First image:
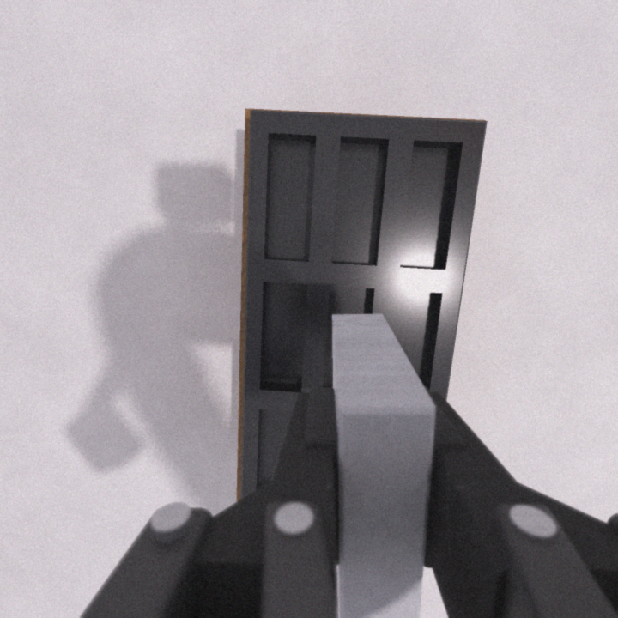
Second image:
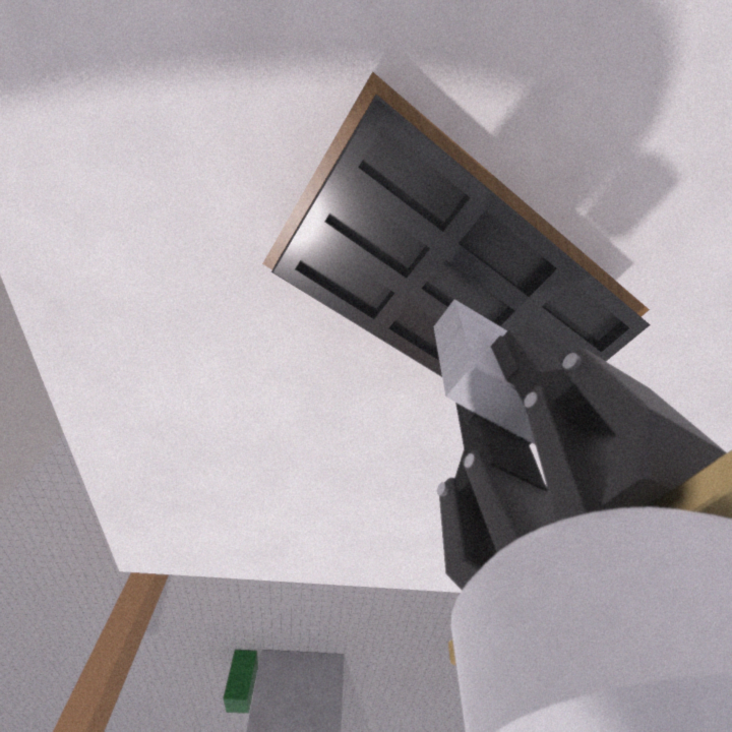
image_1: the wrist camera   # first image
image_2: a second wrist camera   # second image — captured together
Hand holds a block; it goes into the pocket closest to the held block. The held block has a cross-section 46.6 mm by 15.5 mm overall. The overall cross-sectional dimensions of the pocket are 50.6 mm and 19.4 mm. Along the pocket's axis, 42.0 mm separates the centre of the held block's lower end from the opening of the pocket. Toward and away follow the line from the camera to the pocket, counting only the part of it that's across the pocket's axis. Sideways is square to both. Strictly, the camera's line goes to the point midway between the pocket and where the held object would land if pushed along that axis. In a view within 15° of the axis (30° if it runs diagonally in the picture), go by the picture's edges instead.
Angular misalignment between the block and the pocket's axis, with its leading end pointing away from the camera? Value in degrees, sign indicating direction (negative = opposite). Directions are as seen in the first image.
-4
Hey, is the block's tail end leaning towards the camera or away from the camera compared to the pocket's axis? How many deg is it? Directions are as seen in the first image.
4° away
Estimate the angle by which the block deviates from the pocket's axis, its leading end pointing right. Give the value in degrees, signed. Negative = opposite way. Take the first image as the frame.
1
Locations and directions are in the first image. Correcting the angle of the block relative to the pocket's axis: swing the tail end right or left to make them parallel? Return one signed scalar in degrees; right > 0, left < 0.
1
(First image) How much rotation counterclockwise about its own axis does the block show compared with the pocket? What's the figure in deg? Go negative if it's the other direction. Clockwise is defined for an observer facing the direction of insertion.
5
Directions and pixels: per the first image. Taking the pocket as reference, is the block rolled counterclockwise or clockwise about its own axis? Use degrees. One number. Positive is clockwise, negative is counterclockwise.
-5
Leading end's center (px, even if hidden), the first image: (356, 381)
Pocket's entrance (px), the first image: (347, 343)
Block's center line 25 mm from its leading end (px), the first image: (364, 424)
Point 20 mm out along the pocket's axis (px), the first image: (351, 357)
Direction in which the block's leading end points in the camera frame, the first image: [0.05, -0.27, 0.96]
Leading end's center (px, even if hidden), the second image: (486, 337)
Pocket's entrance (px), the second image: (469, 300)
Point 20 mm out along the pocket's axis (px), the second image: (477, 316)
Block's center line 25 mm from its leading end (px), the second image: (497, 365)
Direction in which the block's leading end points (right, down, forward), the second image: [0.07, -0.52, 0.85]
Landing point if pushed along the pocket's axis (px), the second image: (467, 299)
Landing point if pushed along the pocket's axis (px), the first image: (347, 345)
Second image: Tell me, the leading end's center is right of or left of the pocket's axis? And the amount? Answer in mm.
0.5 mm left
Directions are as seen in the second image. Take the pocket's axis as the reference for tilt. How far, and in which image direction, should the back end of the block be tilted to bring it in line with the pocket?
2° to the right
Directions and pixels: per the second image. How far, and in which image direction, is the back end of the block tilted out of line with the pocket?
2° to the left
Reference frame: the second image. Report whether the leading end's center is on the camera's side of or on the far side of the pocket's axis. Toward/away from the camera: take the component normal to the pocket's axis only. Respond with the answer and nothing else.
Camera's side
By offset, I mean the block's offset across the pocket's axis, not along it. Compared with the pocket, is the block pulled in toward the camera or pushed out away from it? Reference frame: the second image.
Pulled in
